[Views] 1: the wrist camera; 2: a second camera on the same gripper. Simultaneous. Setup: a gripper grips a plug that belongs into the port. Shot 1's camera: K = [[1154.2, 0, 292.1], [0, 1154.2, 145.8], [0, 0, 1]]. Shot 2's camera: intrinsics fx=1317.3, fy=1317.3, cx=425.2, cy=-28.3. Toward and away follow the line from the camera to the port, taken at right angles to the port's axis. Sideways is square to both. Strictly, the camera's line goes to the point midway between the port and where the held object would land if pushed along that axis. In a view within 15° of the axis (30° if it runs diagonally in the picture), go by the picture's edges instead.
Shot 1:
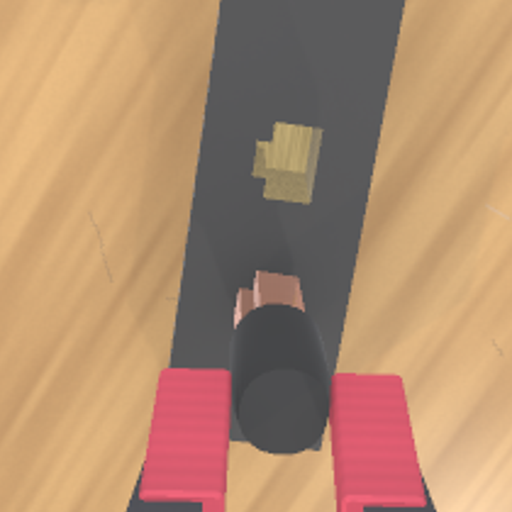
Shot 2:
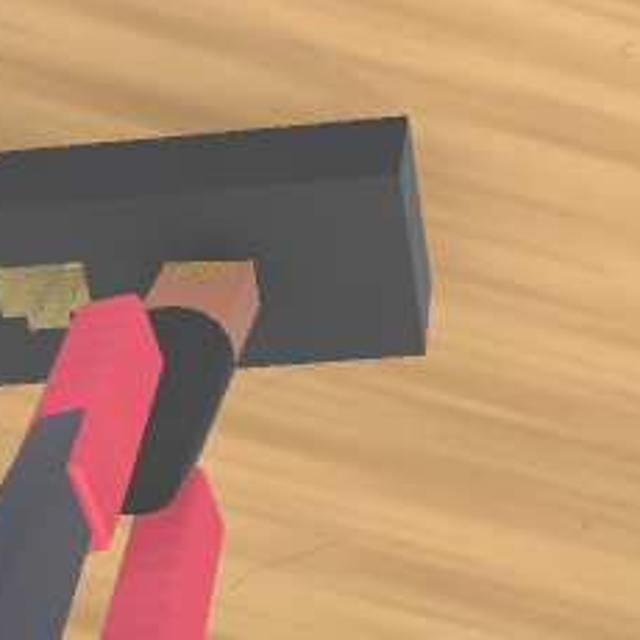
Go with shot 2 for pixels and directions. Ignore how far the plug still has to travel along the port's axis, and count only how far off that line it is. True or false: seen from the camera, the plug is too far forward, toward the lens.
True
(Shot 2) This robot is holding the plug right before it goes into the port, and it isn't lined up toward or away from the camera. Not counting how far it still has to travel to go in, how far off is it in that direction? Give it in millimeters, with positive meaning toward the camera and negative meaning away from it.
+13.0 mm
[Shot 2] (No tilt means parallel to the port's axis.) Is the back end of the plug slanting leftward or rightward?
It slants leftward.
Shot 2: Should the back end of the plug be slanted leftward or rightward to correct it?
It should be slanted rightward.
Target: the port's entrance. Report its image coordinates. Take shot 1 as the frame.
(292,163)
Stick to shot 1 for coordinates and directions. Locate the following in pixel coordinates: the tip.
(270,307)
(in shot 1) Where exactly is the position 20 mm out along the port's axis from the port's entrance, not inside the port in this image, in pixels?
(298,209)
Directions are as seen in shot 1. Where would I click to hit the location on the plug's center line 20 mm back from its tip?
(277,360)
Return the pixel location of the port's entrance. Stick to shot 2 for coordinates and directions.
(41,290)
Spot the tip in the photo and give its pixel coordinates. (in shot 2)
(213,283)
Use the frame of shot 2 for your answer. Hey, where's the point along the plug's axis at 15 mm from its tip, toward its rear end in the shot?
(180,351)
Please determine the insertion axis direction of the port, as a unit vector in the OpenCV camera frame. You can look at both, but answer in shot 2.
[0.05, -0.33, 0.94]
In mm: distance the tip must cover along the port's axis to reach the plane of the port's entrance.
1.7 mm
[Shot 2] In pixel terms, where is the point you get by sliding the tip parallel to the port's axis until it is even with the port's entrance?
(216,275)
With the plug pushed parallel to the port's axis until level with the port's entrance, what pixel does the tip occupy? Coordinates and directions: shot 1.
(270,302)
